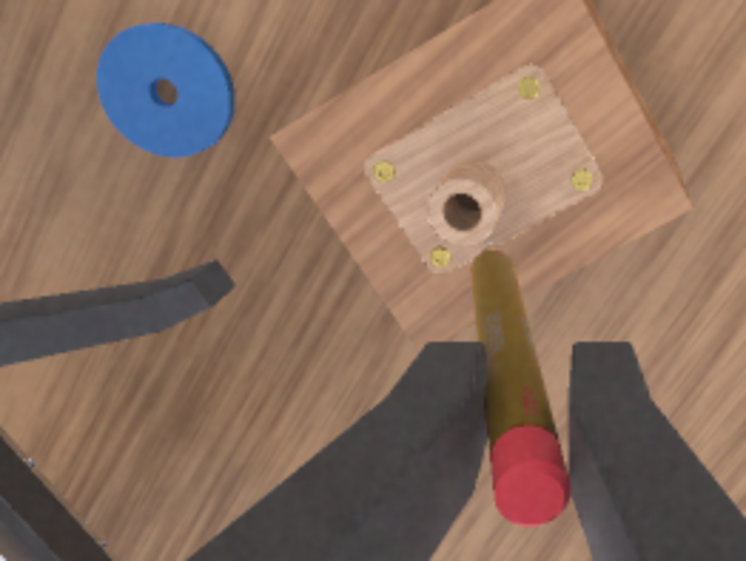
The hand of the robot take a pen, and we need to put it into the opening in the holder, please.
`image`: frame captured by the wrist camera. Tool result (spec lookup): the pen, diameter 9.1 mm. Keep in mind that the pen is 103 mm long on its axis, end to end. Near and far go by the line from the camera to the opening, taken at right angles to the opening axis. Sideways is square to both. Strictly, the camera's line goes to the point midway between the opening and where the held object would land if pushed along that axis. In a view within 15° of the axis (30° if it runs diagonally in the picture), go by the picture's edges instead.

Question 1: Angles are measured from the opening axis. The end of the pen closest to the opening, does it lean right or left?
It leans left.
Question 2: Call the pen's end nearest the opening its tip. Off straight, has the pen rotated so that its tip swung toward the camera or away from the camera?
Away from the camera
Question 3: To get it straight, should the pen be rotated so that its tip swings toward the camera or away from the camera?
Toward the camera
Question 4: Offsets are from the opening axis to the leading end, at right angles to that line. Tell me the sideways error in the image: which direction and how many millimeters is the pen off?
Right, 9 mm
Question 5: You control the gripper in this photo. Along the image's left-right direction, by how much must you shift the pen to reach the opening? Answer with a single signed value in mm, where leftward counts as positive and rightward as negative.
+9 mm
